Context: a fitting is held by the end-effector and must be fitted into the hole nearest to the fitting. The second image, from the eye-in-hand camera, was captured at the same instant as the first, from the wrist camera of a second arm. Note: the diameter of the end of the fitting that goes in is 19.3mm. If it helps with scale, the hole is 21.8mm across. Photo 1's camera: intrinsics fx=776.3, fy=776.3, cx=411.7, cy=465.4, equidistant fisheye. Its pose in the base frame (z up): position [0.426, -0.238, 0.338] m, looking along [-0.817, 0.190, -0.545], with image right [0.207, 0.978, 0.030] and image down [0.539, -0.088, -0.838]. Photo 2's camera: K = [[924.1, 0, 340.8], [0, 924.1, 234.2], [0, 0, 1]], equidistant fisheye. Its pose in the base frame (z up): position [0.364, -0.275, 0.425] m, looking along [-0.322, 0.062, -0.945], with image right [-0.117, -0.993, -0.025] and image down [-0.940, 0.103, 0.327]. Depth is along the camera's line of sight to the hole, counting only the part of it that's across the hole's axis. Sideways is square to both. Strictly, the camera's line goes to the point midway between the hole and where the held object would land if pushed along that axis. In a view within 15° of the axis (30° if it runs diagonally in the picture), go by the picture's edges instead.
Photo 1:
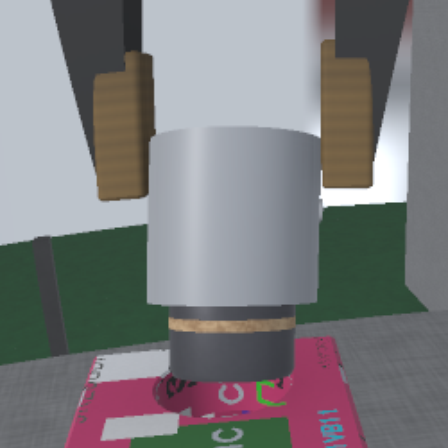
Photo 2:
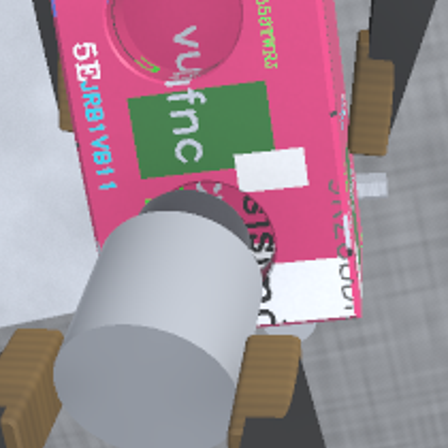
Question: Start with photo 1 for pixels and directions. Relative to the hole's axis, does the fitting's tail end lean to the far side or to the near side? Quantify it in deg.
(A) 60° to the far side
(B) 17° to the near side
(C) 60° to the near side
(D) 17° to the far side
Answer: D
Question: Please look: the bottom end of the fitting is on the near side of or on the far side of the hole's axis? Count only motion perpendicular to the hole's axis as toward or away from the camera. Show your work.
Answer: Photo 1: tip at [232, 373], hole at [222, 382]
Photo 2: tip at [193, 236], hole at [209, 246]
Let g be the gap along the axis, d the offset away from photo 1's camera, and s the offset to the right in photo 1
s ≈ 1.6 mm
In photo 1 it looks 1.2 mm out along the axis: 0.9 g + 0.44 d = 1.2
In photo 2 it looks -3.1 mm across the axis (right is positive): 0.58 d - 0.81 s = -3.1
Solving: g = 2.9 mm, d = -3.1 mm
So: Near side
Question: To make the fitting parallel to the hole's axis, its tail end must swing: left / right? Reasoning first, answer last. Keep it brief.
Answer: Tip at [232, 373]
30 mm back along its center line: [235, 176]
If it were straight, that would be at [218, 180]
The difference has a component of 17.5 px right
At about 6.94 px/mm, that's 17.5 / 6.94 = 2.5 mm
Its tail end leans asin(2.5 / 30) = 5° that way, so its tip points left
So: Left
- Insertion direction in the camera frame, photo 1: [-0.03, 0.84, 0.55]
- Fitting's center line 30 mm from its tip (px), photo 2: [153, 366]
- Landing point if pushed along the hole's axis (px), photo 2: [196, 230]
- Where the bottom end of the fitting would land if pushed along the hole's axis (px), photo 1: [233, 390]
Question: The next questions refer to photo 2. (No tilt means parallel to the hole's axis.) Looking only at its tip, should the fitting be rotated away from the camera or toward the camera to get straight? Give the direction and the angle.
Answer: Away from the camera, 17°
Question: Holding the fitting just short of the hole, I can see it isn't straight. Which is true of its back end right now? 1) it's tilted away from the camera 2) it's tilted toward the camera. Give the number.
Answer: 1
